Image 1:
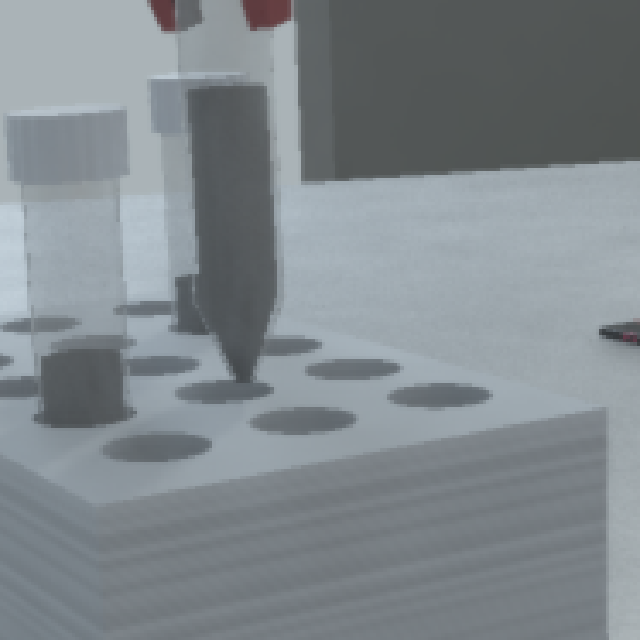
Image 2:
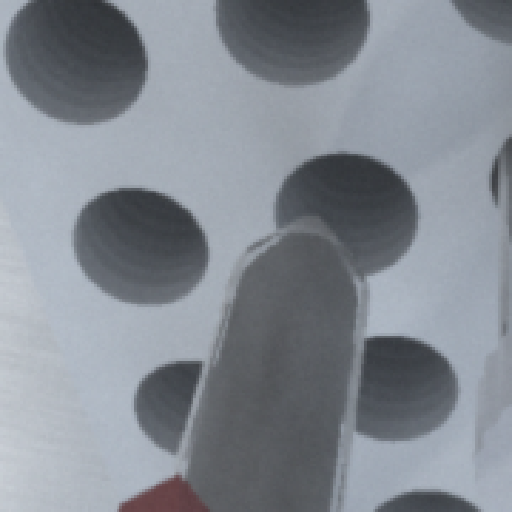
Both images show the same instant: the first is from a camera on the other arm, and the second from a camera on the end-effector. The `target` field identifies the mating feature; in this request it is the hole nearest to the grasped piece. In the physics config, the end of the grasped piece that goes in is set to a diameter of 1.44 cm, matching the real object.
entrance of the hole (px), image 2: [346, 216]
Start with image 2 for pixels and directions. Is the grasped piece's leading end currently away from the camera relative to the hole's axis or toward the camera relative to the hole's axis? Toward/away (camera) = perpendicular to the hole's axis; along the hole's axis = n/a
away
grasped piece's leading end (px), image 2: [310, 229]
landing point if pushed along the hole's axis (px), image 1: [244, 387]
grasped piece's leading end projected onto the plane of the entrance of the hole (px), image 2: [312, 224]
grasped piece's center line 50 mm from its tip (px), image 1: [225, 61]
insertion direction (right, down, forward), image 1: [0.06, 0.98, 0.20]
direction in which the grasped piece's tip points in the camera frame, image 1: [0.07, 0.97, 0.23]
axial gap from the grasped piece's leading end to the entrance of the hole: 1.2 mm
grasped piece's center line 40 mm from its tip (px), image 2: [263, 463]
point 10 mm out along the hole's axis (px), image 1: [220, 329]
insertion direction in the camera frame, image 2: [0.20, -0.43, 0.88]
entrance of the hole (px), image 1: [223, 391]
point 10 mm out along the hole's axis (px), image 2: [337, 266]
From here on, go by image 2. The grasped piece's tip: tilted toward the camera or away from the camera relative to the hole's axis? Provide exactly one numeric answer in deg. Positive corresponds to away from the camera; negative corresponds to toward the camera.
+1
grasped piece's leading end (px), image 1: [243, 379]
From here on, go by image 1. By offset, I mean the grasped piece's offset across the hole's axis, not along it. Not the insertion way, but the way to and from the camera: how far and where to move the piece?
2.1 mm closer to the camera
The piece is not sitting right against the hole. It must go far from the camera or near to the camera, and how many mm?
Near to the camera, by 2.1 mm.
